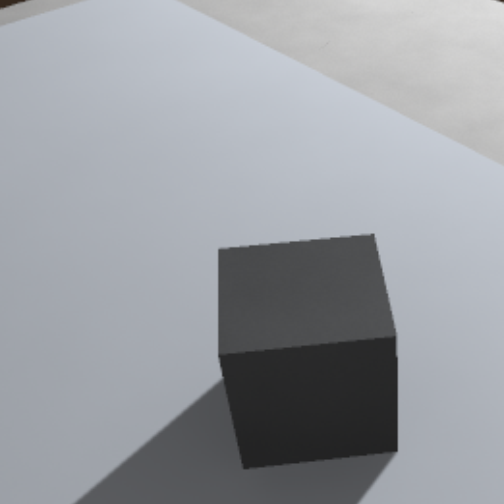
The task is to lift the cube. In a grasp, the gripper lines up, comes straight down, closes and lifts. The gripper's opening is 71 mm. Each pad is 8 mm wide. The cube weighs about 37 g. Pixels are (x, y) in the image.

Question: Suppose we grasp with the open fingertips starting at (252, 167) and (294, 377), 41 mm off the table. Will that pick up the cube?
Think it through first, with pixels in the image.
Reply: Way in: clear.
Between the pads: nothing. They close 7 mm short of it.
Answer: No
